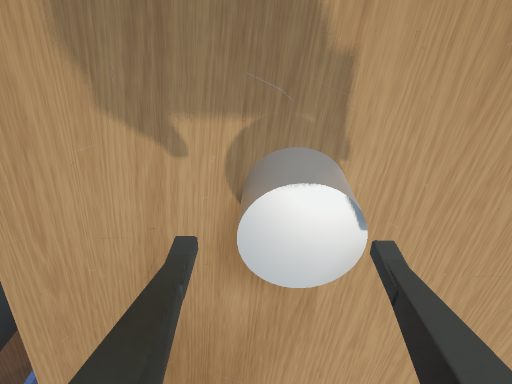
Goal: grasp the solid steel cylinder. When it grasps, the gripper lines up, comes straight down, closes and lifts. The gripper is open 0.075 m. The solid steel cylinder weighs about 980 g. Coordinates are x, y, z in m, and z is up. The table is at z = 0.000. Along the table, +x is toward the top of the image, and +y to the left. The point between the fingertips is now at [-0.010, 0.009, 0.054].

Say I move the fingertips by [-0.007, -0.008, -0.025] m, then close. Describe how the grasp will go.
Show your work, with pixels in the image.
Open fingertips: [223, 223] and [369, 227]
Their height above the table: 0.028 m
Way in: clear.
The fingers overlap it by 0.014 m from their tips.
Width at the pads: 0.061 m
Once gripped, the pads press on it head-on.
Weight: about 980 g
Center of mass: [297, 216], 0.001 m horizontally from the middle of where it's gripped
The pads can hold that.
Answer: It's held firmly, and lifts cleanly.

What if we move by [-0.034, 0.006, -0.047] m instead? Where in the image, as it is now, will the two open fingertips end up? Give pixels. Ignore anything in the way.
[206, 239] and [329, 241]
